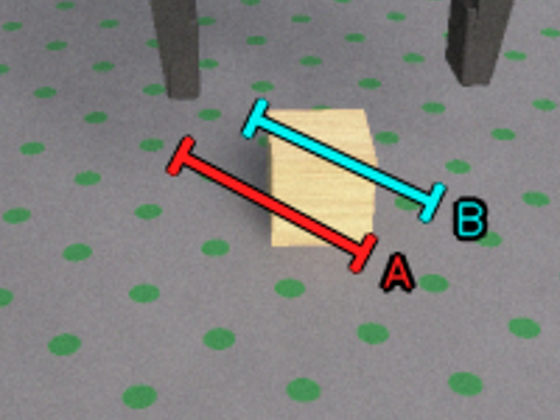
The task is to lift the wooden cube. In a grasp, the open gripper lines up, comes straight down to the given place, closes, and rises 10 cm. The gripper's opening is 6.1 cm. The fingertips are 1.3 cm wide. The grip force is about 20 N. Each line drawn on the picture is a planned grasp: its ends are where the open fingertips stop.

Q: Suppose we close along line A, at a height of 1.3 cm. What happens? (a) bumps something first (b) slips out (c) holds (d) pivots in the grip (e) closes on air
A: b
